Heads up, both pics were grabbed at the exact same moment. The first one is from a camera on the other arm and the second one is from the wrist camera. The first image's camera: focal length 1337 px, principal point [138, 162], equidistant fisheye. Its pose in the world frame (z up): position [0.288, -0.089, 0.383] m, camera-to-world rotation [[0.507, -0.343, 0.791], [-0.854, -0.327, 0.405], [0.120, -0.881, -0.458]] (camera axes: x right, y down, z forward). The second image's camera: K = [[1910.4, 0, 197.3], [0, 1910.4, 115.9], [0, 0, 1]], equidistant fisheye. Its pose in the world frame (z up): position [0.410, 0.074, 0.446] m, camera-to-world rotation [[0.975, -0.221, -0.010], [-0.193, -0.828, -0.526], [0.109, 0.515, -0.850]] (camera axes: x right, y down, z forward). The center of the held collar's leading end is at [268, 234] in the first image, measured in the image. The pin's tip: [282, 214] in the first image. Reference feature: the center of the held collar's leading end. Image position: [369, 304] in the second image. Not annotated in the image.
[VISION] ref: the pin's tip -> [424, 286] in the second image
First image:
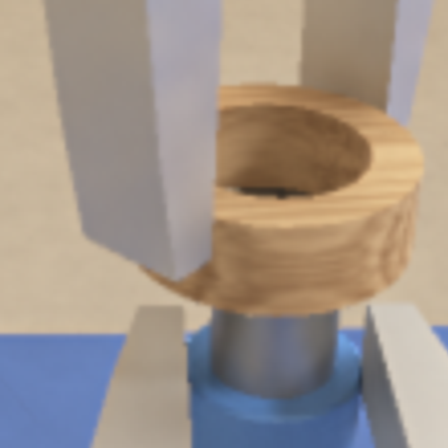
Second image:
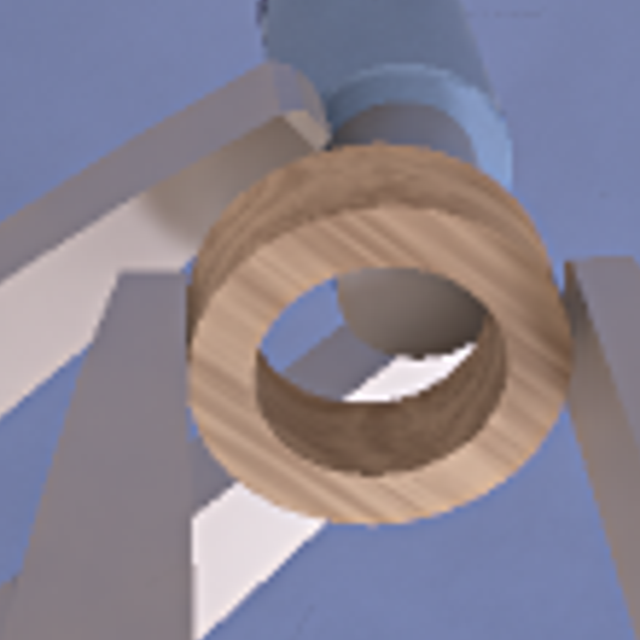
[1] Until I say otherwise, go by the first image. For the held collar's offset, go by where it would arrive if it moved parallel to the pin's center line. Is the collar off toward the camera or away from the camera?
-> toward the camera

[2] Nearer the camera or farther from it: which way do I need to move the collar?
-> Farther from it.

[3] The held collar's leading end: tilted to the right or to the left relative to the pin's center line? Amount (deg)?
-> 0°

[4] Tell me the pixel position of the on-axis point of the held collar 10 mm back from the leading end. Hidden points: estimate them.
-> [273, 162]

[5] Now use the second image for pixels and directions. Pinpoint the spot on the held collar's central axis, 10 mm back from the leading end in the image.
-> [379, 363]

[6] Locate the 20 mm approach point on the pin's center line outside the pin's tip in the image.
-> [452, 408]

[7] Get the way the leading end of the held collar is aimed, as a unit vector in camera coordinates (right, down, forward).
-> [-0.02, -0.46, 0.89]

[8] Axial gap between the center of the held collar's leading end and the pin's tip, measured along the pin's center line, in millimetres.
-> 0 mm

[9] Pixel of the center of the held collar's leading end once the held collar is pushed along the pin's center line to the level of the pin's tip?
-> [369, 302]

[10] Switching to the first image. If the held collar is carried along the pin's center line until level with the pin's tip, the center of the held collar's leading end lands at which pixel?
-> [268, 236]
